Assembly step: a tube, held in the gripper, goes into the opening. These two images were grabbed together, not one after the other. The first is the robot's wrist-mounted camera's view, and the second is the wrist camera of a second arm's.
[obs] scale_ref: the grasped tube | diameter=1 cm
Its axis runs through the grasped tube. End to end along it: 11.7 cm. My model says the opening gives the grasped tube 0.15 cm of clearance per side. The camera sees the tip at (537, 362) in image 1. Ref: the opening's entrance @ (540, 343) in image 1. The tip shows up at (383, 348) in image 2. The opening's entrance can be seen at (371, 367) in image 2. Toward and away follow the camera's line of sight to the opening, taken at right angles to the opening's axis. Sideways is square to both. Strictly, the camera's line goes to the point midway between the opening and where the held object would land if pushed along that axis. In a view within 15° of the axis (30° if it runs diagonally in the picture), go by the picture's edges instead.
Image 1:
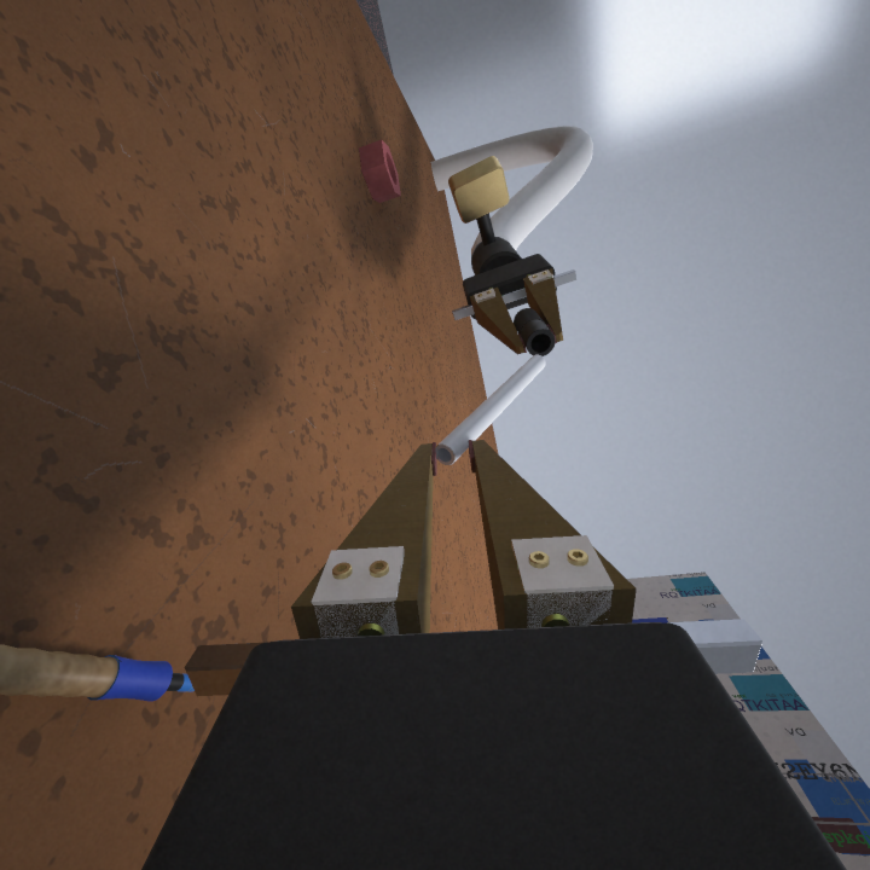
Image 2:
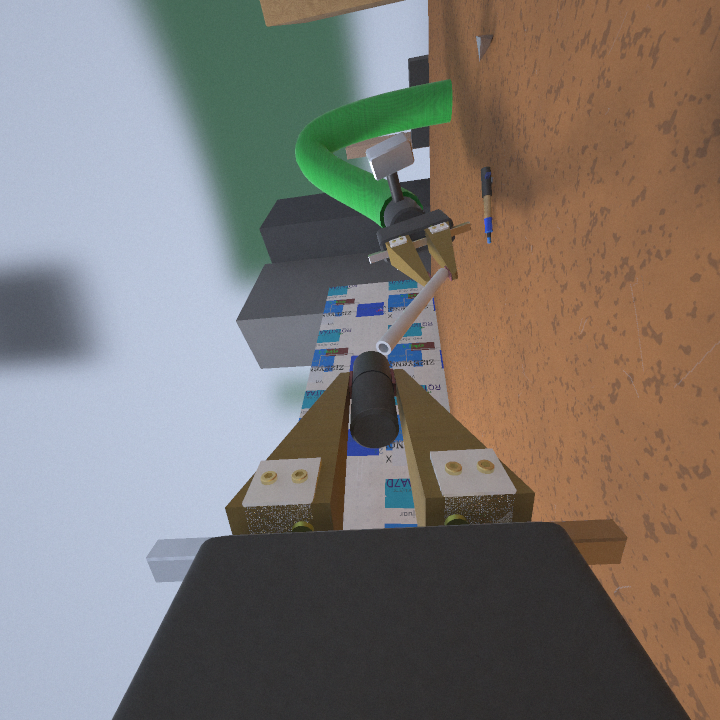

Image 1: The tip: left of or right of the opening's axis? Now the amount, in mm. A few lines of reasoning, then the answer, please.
Tip at (537, 362), opening at (540, 343)
Gap along the axis ≈ 25.4 mm
Pushed straight in, it lands at (529, 348)
Its miss has a component of 12.3 px left
Scale that way ≈ 1.58 px/mm
Offset = 12.3 / 1.58 = 7.8 mm
Final answer: 7.8 mm left
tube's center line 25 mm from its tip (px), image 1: (523, 376)
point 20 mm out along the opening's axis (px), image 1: (547, 354)
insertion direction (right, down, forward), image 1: [0.00, -0.52, 0.85]
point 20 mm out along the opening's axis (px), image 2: (370, 351)
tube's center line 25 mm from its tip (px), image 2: (399, 327)
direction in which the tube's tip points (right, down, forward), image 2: [-0.47, 0.55, -0.68]
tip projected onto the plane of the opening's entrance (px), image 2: (386, 367)

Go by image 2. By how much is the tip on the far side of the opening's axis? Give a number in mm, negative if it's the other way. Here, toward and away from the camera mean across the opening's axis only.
+1.3

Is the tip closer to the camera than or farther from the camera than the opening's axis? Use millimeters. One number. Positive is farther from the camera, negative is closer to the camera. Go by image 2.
+1.3
